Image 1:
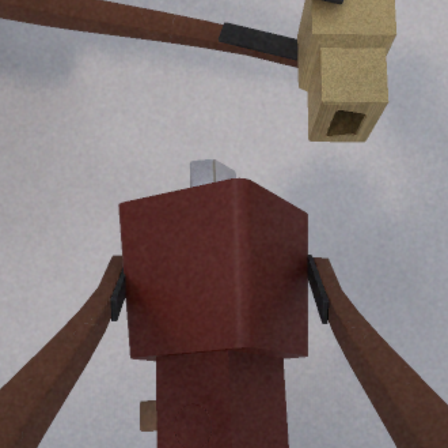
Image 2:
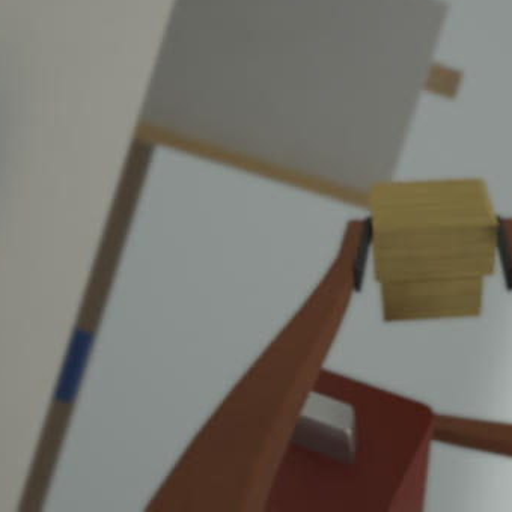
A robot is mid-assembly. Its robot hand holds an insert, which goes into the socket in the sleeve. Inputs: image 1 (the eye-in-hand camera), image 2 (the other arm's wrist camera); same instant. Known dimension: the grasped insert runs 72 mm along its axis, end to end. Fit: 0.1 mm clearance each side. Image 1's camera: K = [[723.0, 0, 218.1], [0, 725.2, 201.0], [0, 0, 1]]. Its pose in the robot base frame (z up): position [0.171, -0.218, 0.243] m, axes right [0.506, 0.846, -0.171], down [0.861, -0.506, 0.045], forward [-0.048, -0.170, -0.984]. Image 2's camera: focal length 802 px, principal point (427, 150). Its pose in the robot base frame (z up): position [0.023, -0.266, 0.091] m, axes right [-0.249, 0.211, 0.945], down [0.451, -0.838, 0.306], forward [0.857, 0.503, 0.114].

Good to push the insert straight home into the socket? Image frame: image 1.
Not yet. Tilt the insert's rear end 3° to the left, pivoting on its tip. Roll it 29° clockwise, as seen from its rear end. Shift the insert 23.8 mm to the right and 18.2 mm nearer to the camera. Then guide it straight in.
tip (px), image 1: (215, 167)
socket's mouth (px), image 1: (345, 124)
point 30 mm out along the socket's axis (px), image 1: (352, 302)
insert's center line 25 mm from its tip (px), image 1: (220, 294)
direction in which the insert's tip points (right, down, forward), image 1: [-0.04, -0.96, 0.29]
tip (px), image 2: (322, 408)
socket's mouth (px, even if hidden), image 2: (429, 301)
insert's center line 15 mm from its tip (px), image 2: (329, 463)
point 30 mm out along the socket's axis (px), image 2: (425, 410)
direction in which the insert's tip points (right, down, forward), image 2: [-0.01, -0.82, -0.57]
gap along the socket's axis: 1.5 mm
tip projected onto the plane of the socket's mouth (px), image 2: (321, 402)
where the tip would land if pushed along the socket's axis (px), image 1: (215, 160)
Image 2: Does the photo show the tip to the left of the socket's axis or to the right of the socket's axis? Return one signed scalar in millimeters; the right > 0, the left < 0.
-18.9
